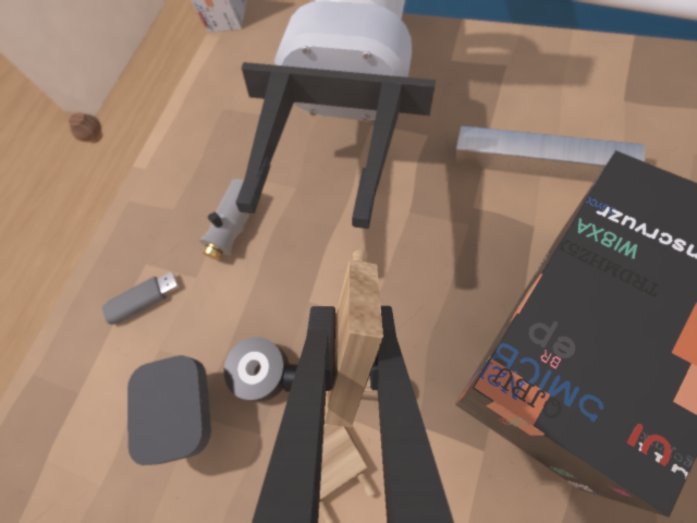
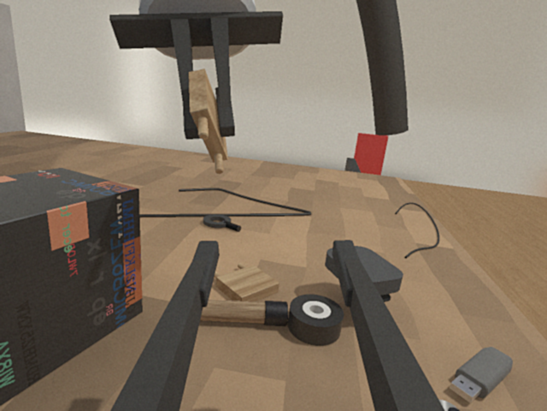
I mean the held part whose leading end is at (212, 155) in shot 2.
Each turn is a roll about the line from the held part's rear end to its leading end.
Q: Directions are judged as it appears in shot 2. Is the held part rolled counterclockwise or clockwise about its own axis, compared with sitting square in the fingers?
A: counterclockwise

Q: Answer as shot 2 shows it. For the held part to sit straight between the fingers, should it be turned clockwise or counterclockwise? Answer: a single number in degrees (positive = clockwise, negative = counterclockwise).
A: +13

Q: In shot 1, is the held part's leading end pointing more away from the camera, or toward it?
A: away

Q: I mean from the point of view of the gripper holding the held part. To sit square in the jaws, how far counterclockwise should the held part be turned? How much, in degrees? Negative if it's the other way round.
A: +13

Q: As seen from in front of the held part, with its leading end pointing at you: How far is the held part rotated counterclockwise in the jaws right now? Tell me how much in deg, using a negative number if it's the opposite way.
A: +13
